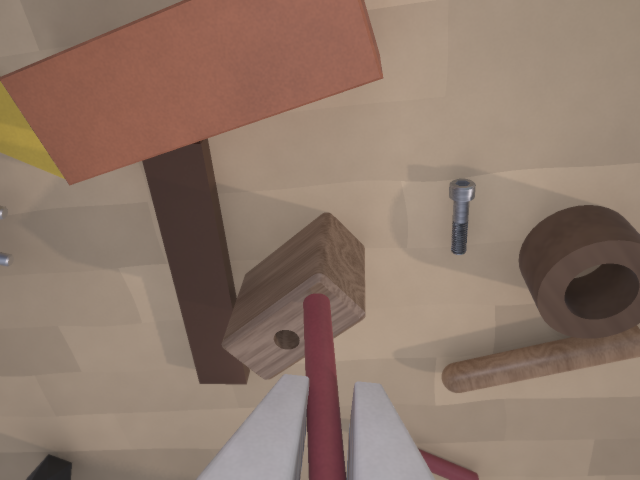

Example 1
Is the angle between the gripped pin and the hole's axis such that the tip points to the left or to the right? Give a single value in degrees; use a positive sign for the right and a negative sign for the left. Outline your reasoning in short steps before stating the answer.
Tip at (316, 303)
30 mm back along its center line: (322, 398)
If it were straight, that would be at (306, 389)
The difference has a component of 17.9 px to the right
At about 4.54 px/mm, that's 17.9 / 4.54 = 3.9 mm
Its rear end leans asin(3.9 / 30) = 7° that way, so its tip points to the left
Answer: -7
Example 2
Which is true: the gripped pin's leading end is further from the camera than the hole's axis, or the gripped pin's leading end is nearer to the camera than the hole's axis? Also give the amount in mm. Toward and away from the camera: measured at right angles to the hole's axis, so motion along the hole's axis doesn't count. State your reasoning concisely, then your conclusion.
Tip at (316, 303), hole at (286, 339)
Gap along the axis ≈ 2.8 mm
Pushed straight in, it lands at (317, 296)
Its miss has a component of 47.2 px nearer to the camera
Scale that way ≈ 2.71 px/mm
Offset = 47.2 / 2.71 = 17.4 mm
Answer: 17.4 mm nearer
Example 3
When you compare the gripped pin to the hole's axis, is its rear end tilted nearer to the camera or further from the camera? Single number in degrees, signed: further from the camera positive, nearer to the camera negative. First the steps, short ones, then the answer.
If it were straight, the gripped pin would be seen about 39° from end-on
It's seen about 45° from end-on
Its rear end leans 45 - 39 = 6° further from the camera, so its tip points nearer to the camera
Answer: 6
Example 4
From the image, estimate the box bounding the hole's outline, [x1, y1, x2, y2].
[273, 329, 299, 349]
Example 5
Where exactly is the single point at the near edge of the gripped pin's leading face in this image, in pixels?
(318, 293)
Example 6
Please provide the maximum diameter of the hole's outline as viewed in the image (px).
26
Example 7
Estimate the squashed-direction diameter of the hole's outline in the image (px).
19
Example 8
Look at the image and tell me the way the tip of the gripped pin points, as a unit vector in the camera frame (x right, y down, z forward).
[-0.05, -0.61, 0.79]
